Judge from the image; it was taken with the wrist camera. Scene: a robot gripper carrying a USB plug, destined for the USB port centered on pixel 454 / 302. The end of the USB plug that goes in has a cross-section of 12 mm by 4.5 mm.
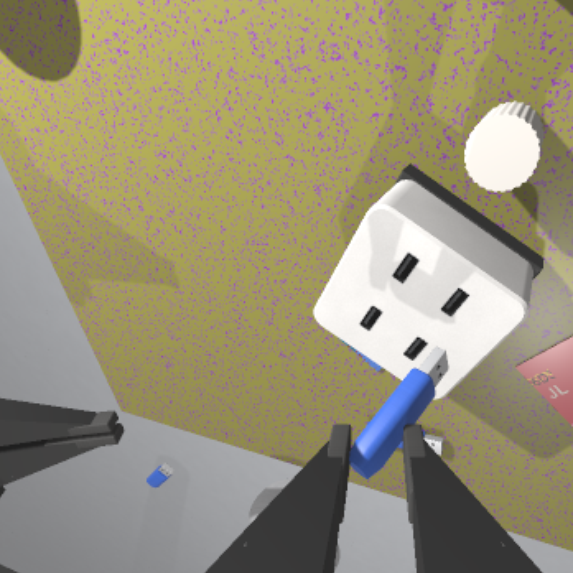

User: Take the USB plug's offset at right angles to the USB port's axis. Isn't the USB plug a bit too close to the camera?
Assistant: No
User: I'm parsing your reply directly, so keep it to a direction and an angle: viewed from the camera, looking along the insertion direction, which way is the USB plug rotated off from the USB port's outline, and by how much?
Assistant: counterclockwise 32°
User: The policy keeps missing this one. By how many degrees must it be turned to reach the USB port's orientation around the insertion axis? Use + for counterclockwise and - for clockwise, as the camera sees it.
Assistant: -32°
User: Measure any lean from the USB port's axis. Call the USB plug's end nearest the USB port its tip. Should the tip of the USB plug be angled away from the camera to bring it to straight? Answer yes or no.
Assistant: yes
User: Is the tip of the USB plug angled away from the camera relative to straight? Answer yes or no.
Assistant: no
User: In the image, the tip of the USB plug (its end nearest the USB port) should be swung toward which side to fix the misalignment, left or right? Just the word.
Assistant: left
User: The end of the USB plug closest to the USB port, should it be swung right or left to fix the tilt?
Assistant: It should be swung left.
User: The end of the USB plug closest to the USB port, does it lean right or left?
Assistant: It leans right.
